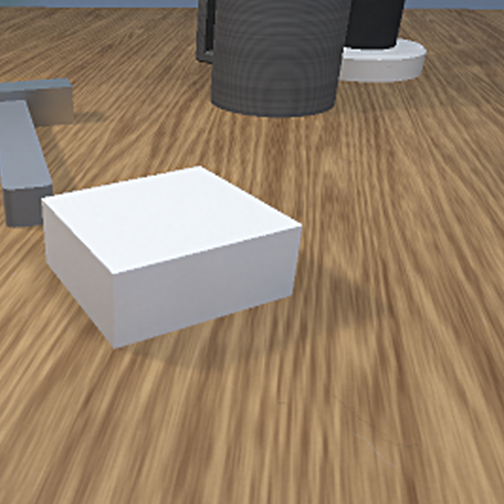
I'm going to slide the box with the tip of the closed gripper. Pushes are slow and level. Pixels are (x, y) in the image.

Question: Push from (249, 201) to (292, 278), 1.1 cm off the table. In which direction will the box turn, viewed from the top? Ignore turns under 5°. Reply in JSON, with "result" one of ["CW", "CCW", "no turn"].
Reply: {"result": "CW"}
